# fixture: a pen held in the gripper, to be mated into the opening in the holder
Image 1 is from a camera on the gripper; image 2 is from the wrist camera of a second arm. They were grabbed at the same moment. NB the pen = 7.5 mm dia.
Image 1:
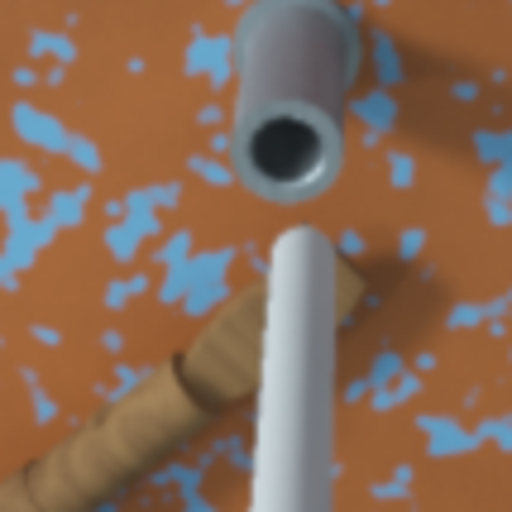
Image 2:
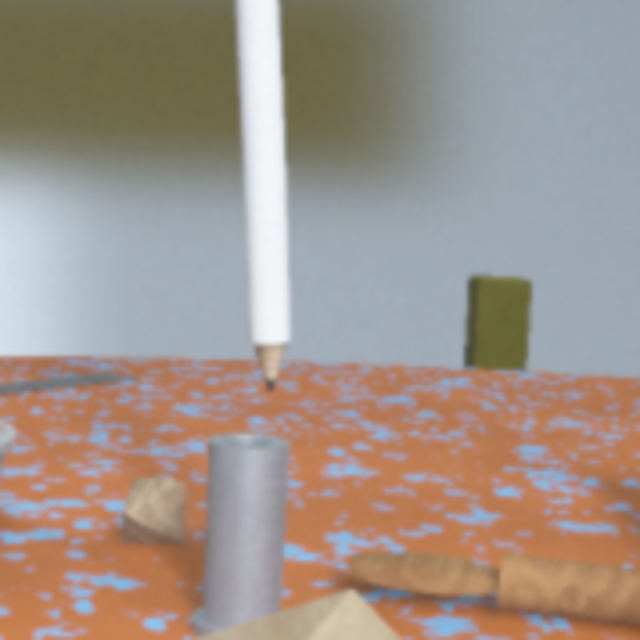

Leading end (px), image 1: (305, 224)
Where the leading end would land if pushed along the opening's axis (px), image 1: (307, 194)
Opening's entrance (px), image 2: (249, 440)
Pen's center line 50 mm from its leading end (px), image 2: (262, 117)
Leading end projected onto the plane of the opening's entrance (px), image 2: (268, 436)
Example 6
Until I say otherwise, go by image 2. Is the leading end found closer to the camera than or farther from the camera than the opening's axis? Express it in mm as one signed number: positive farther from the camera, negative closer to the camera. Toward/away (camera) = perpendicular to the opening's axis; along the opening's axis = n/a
+5.7
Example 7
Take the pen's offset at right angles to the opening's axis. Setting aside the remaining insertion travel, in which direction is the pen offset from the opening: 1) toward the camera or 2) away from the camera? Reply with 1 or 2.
2
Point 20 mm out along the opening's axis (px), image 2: (253, 330)
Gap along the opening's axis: 8.3 mm
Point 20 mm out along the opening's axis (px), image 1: (279, 224)
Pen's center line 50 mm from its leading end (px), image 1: (296, 427)
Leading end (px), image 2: (270, 391)
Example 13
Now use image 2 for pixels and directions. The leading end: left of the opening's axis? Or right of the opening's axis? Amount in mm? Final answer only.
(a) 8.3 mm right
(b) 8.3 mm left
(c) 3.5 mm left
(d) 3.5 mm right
d
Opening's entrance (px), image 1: (286, 151)
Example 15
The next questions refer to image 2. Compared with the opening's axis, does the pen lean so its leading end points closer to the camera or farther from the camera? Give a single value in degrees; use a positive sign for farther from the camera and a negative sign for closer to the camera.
+1
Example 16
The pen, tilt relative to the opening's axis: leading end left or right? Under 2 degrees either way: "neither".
Right
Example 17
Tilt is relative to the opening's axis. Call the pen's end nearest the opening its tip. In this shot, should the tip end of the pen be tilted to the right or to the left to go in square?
It should be tilted to the left.
